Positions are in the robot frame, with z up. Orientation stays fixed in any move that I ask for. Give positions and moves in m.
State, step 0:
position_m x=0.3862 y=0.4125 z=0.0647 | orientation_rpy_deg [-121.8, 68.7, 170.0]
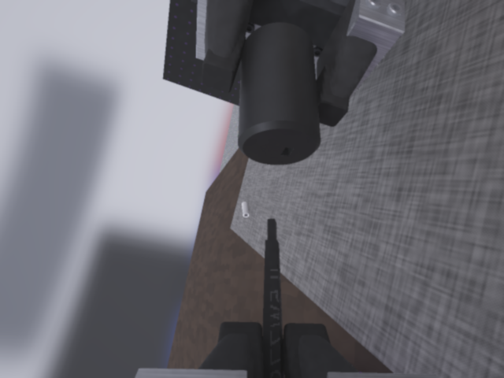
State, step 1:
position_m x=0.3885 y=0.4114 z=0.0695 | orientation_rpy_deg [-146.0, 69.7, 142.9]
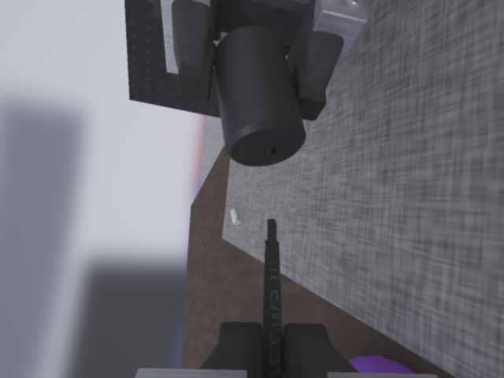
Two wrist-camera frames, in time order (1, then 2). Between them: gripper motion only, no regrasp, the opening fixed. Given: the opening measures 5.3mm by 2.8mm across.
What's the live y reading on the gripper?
0.4114
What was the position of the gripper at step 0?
x=0.3862 y=0.4125 z=0.0647
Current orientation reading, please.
[-146.0, 69.7, 142.9]
